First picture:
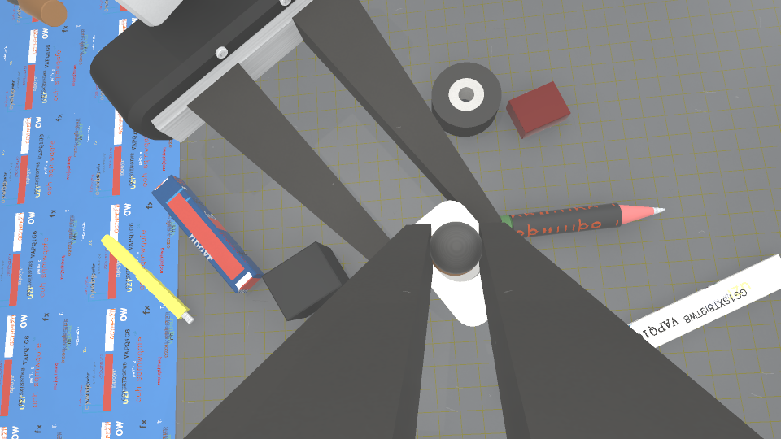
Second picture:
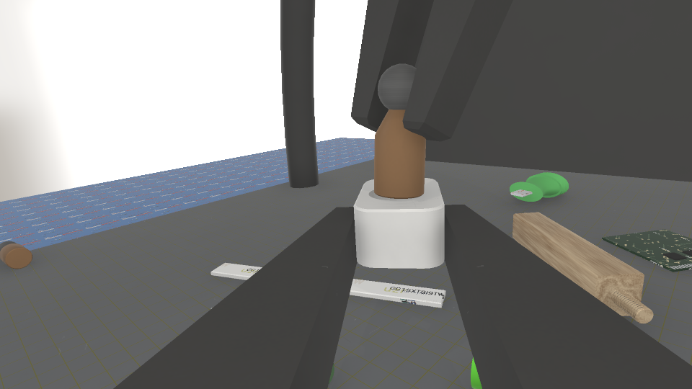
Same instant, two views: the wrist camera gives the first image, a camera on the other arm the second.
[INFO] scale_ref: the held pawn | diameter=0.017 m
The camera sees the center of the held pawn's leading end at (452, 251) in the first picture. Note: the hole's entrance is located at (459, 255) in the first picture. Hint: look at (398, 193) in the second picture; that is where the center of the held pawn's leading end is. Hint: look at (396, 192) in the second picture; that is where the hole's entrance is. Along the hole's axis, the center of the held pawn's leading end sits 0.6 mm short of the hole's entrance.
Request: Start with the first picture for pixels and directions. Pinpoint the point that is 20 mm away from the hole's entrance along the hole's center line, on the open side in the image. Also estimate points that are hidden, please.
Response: (463, 250)
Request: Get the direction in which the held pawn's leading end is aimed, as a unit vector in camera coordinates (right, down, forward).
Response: [0.11, 0.10, 0.99]
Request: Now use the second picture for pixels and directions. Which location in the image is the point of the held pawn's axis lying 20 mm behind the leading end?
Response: (400, 134)
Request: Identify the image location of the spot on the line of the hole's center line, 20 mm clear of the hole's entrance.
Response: (394, 135)
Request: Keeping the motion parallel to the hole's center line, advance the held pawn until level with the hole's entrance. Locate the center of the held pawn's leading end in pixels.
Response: (398, 195)
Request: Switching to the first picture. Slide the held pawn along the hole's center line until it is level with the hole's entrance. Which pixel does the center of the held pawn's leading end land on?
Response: (452, 251)
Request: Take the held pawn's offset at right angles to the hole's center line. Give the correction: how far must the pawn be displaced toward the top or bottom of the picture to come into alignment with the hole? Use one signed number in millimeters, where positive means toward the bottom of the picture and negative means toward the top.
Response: +1.6 mm
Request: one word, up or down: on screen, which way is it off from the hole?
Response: up
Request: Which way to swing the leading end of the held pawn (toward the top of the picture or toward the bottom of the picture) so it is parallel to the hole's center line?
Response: Down
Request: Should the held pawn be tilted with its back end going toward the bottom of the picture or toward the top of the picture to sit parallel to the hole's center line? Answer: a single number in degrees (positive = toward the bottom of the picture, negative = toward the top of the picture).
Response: -3
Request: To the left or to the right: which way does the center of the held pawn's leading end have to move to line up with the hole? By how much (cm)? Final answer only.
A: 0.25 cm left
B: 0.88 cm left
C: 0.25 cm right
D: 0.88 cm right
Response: C
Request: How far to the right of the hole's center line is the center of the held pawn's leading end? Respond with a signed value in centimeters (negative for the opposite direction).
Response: -0.25
